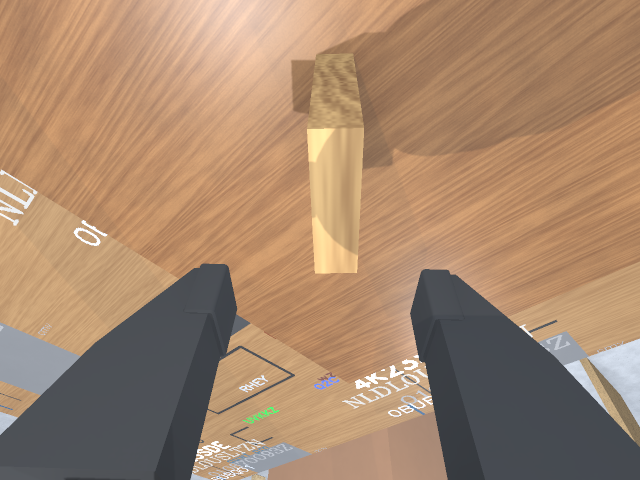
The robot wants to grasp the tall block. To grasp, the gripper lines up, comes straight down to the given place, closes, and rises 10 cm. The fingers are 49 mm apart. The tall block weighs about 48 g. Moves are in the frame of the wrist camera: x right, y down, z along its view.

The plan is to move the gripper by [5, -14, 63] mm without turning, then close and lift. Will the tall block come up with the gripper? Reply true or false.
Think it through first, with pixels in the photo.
Open fingertips: [277, 238] and [389, 241]
Their height above the table: 59 mm
Way in: clear.
The fingers overlap it by 20 mm from their tips.
Width at the pads: 16 mm
Once gripped, the pads press on it head-on.
Weight: about 48 g
Center of mass: [335, 156], 28 mm horizontally from the middle of where it's gripped
The pads can hold that.
Answer: true

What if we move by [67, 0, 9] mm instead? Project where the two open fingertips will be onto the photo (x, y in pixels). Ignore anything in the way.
[467, 283] and [635, 288]

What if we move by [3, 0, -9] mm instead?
[238, 292] and [437, 297]

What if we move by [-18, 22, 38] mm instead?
[207, 334] and [339, 338]

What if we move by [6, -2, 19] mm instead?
[265, 273] and [417, 277]

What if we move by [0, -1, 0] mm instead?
[233, 282] and [414, 287]

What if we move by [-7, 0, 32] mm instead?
[235, 276] and [373, 279]
